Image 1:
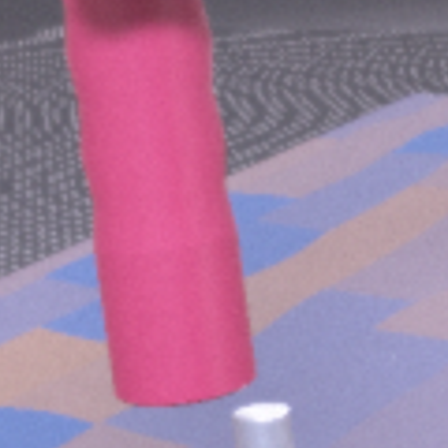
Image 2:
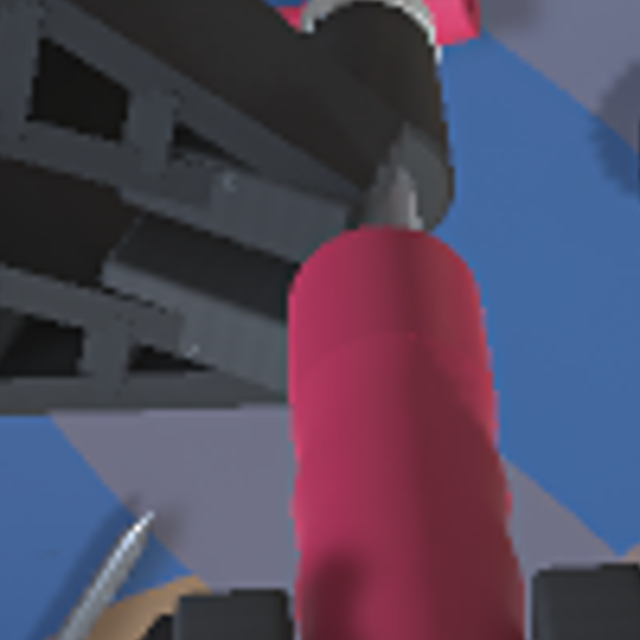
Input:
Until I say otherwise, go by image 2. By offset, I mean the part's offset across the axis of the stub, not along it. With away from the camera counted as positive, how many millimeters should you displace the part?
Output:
6.7 mm

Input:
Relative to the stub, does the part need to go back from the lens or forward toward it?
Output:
Back from the lens, 6.7 mm.

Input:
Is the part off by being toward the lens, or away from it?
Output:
Toward the lens, 6.7 mm.
